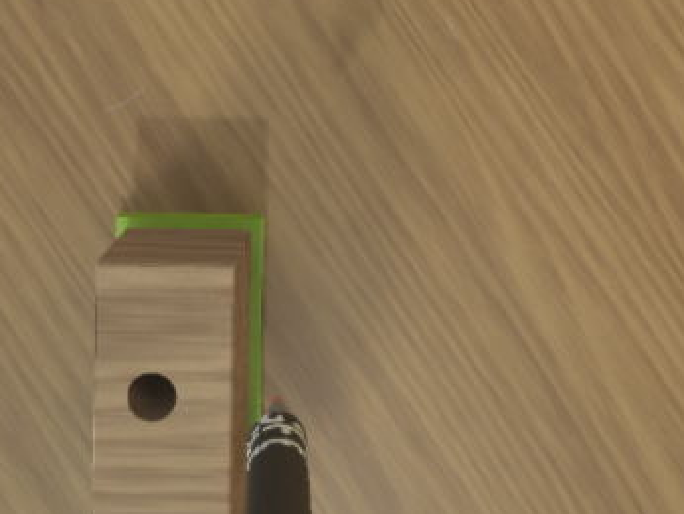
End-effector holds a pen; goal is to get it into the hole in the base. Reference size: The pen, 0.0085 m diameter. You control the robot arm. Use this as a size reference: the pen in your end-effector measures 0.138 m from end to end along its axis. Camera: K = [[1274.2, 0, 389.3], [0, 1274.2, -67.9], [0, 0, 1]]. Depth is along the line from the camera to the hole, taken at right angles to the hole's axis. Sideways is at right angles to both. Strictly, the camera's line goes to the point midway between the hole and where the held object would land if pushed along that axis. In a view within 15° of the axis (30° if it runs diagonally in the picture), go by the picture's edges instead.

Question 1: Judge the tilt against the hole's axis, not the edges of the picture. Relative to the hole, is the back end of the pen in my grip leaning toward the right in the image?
Yes
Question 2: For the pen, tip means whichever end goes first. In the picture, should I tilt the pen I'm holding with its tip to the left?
No
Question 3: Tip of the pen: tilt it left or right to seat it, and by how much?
Right by 5°
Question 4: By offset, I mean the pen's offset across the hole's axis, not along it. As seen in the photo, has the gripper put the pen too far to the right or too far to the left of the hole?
It has put it too far to the right.
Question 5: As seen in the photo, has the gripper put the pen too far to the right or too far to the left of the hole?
It has put it too far to the right.
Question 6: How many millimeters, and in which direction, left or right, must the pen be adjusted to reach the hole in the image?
20.0 mm, left
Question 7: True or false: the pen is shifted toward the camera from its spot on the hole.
True
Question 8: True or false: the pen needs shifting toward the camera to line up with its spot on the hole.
False
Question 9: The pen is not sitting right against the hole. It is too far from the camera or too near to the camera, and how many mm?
Too near to the camera, by 19.6 mm.
